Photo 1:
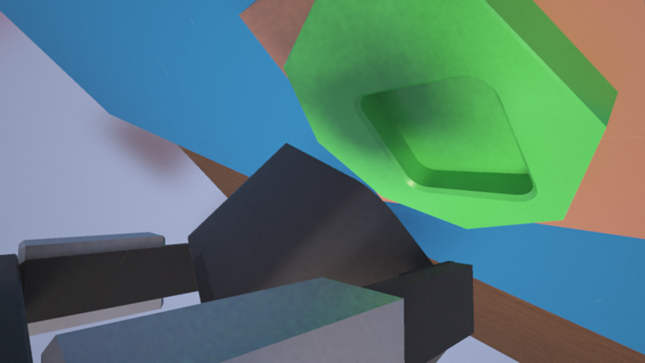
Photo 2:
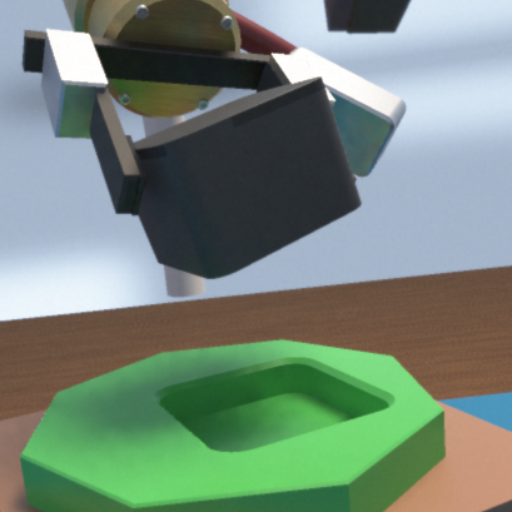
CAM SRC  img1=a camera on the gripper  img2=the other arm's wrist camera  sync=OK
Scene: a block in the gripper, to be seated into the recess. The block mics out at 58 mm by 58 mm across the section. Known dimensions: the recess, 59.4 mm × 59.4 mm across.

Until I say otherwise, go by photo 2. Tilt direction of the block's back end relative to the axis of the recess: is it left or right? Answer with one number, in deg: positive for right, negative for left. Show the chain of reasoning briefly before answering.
Leading end at [253, 234]
30 mm back along its center line: [222, 150]
If it were straight, that would be at [245, 144]
The difference has a component of 23.1 px left
At about 3.04 px/mm, that's 23.1 / 3.04 = 7.6 mm
Its back end leans asin(7.6 / 30) = 15° that way, so its leading end points right
Answer: -15
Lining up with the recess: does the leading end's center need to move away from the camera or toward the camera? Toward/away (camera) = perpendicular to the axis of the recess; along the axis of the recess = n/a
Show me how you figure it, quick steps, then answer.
Photo 2: leading end at [253, 234], recess at [267, 396]
Photo 1: leading end at [370, 223], recess at [438, 147]
Let g be the gap along the axis, d the offset away from photo 2's camera, and s the offset to the right in photo 2
s ≈ 0.3 mm
In photo 2 it looks 54.7 mm out along the axis: 0.93 g + 0.36 d = 54.7
In photo 1 it looks 29.3 mm out along the axis: 0.81 g - 0.56 d - 0.17 s = 29.3
Solving: g = 50.7 mm, d = 20.9 mm
Answer: toward
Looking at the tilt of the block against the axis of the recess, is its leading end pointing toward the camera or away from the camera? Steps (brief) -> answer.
If it were straight, the block would be seen about 83° from end-on
It's seen about 76° from end-on
Its back end leans 83 - 76 = 7° toward the camera, so its leading end points away from the camera
Answer: away
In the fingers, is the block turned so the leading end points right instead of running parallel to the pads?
yes
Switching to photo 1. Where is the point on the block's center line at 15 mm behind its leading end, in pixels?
[336, 260]
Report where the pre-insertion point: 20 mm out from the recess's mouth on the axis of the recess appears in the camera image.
[416, 184]
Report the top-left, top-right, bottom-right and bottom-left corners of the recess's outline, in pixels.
[351, 100], [484, 76], [536, 201], [412, 188]
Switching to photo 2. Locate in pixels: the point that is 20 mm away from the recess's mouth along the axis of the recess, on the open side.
[262, 337]
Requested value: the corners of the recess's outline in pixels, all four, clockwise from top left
[152, 392], [299, 355], [400, 401], [223, 454]
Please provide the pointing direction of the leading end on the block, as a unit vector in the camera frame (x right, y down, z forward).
[0.35, 0.89, 0.30]
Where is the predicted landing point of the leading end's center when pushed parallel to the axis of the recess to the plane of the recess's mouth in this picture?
[266, 375]
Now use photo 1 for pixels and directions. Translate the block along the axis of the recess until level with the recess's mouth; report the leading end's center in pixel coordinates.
[440, 111]
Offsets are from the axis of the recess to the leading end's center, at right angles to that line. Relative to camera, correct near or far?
Far
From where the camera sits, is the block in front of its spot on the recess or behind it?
in front
